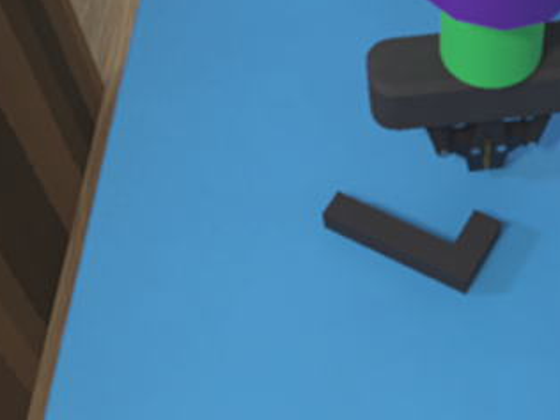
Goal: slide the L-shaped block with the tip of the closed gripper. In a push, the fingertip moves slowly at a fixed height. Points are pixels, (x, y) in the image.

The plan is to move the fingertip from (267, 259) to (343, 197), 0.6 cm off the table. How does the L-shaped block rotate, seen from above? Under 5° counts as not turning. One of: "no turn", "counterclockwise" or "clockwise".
clockwise
